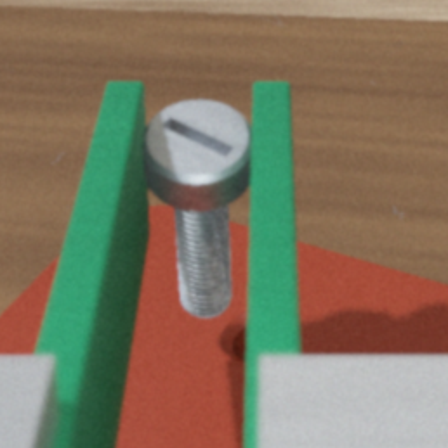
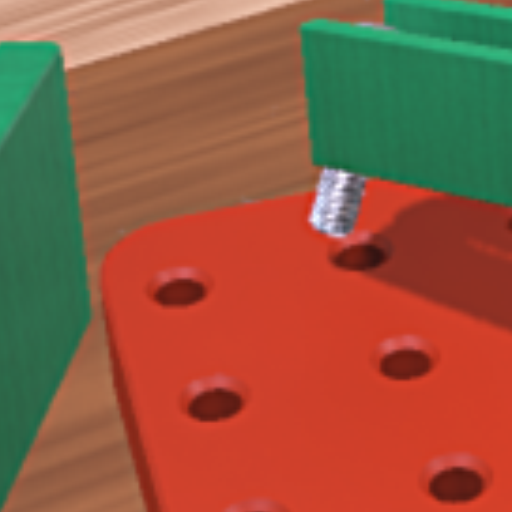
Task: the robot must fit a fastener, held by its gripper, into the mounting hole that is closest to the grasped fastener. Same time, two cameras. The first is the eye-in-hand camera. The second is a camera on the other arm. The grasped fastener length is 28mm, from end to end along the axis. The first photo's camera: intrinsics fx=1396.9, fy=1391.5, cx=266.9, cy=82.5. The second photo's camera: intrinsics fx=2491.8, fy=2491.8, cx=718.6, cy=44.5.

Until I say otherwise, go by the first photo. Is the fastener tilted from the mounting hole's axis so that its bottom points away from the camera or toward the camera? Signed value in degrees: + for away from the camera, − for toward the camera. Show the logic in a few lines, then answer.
Bottom at (206, 298)
20 mm back along its center line: (200, 187)
If it were straight, that would be at (166, 165)
The difference has a component of 25.6 px toward the camera
At about 5.71 px/mm, that's 25.6 / 5.71 = 4.5 mm
Its top leans asin(4.5 / 20) = 13° that way, so its bottom points away from the camera
Answer: +13
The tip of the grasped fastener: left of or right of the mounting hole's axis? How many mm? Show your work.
Bottom at (206, 298), mounting hole at (257, 335)
Gap along the axis ≈ 7.0 mm
Pushed straight in, it lands at (218, 340)
Its miss has a component of 38.7 px left
Scale that way ≈ 8.52 px/mm
Offset = 38.7 / 8.52 = 4.5 mm
Answer: Left, 4.5 mm
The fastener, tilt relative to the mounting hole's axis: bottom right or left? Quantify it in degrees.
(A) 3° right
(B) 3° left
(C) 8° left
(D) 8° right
C
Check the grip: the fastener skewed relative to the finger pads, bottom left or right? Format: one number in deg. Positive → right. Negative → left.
0
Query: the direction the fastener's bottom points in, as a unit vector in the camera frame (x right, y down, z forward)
[0.00, 0.69, 0.72]
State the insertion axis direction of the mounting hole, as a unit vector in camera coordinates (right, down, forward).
[0.19, 0.80, 0.57]
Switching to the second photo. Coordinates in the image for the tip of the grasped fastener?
(332, 224)
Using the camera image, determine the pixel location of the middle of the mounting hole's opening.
(359, 250)
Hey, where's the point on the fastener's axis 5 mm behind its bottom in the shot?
(340, 193)
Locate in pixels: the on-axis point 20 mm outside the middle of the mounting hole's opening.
(351, 125)
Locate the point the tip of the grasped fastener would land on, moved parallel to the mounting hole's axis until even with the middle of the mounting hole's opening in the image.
(335, 267)
